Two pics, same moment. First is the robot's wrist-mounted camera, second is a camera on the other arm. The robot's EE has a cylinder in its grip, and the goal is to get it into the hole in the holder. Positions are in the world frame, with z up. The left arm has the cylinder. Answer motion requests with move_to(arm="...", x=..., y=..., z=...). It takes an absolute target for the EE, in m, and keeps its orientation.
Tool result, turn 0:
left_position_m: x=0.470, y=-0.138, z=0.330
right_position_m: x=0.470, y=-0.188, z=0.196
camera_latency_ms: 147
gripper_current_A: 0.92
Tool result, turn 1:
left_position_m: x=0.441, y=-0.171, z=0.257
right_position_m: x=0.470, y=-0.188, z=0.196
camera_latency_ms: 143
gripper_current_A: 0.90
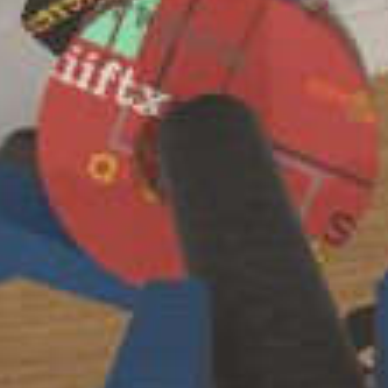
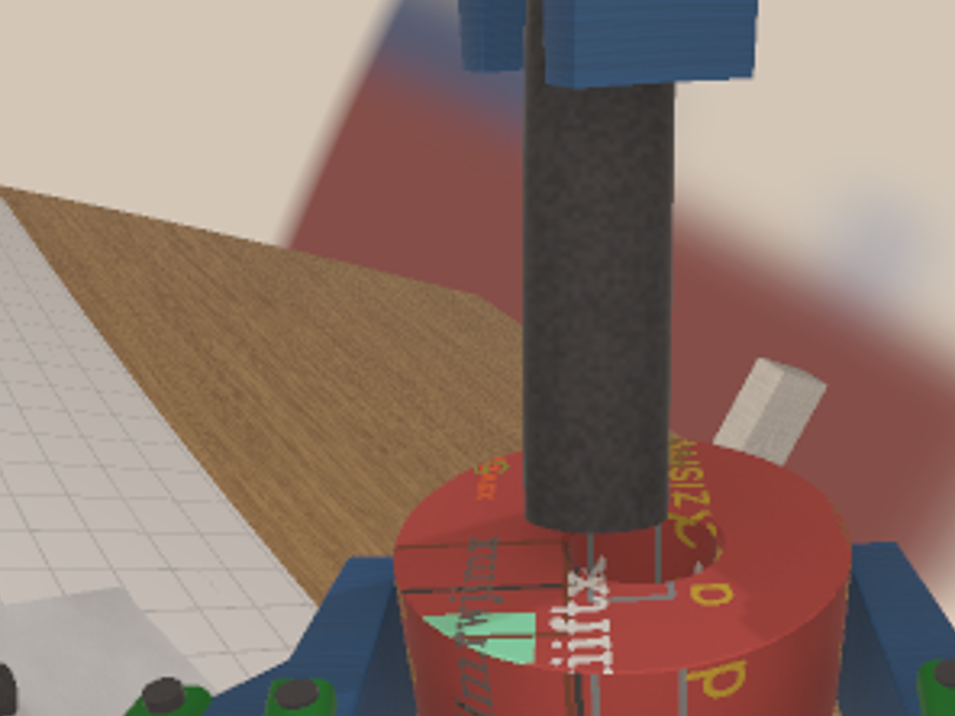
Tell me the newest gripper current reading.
0.90 A
